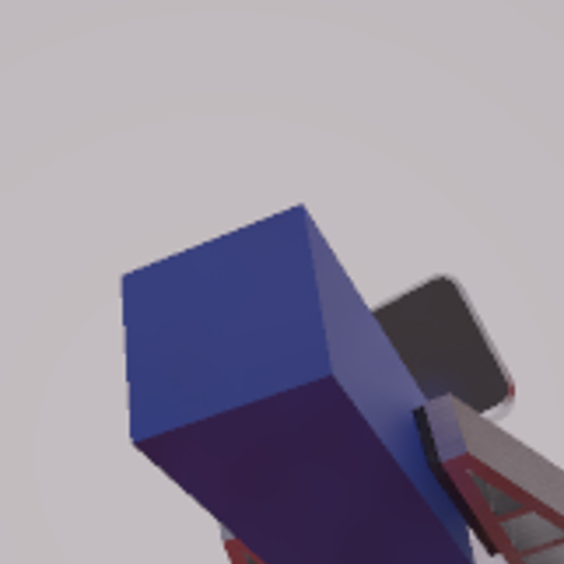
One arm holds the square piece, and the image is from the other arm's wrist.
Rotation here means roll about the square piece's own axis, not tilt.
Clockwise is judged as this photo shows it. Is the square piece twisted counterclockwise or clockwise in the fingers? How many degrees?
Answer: 3.4° clockwise
